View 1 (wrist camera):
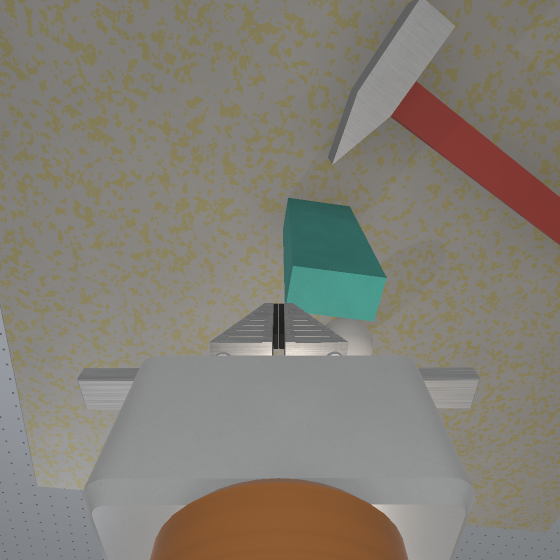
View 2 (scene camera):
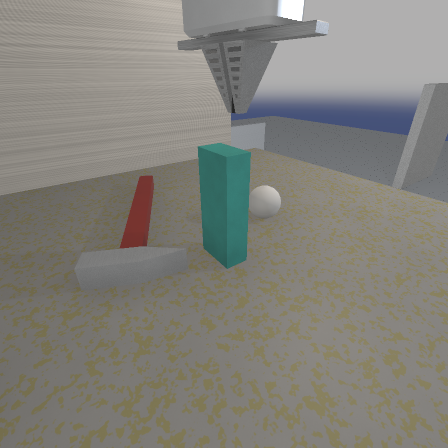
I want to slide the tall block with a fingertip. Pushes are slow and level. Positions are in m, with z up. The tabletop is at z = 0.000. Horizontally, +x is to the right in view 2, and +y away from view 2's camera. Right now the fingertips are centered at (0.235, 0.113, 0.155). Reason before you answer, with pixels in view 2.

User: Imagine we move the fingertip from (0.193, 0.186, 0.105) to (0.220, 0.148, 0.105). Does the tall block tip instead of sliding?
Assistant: Center of mass: (223, 207)
Path: (196, 154) to (219, 164)
The push is 0.105 m up, and the edge of the base is 0.024 m past the center of mass.
Tipping takes table friction over about 0.2, and most tables have more.
Answer: Yes
